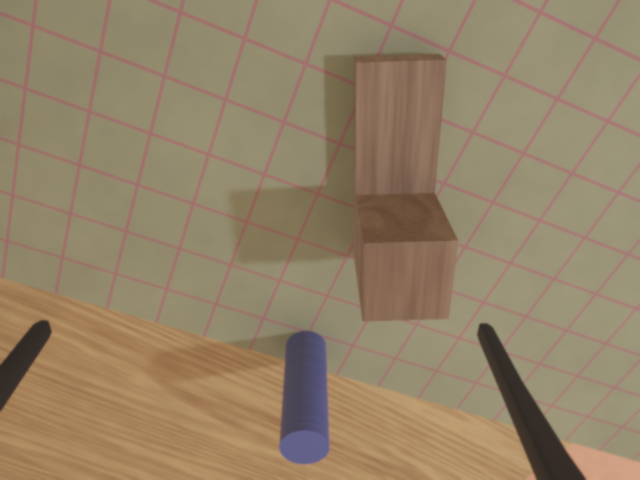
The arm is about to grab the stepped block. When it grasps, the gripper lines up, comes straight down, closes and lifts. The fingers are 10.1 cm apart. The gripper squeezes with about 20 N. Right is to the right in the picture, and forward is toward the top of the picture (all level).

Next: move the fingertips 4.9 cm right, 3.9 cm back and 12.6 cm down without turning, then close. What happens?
It's held firmly, and lifts cleanly.

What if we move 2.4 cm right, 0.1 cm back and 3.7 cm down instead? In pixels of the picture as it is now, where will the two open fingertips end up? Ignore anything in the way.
(186, 250) and (521, 253)

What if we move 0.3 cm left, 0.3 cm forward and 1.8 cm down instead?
(66, 272) and (449, 275)

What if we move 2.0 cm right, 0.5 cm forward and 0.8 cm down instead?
(144, 290) and (553, 293)

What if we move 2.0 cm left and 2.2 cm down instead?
(11, 275) and (383, 278)

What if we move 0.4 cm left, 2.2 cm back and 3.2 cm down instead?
(102, 317) and (426, 319)

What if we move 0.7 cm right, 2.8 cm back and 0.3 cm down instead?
(108, 401) and (483, 402)

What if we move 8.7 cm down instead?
(150, 179) and (414, 182)
